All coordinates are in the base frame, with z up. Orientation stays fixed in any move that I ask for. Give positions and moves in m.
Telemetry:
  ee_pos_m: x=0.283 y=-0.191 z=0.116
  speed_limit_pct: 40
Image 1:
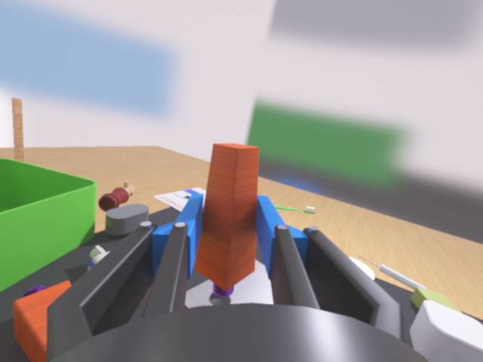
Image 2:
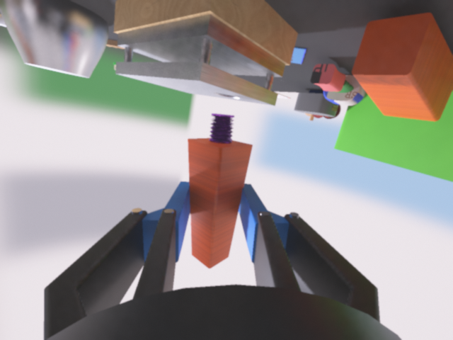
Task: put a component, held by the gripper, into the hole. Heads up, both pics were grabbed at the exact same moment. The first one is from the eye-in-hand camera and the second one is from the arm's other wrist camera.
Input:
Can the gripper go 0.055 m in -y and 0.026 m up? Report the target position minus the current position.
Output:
x=0.000 y=-0.055 z=0.026
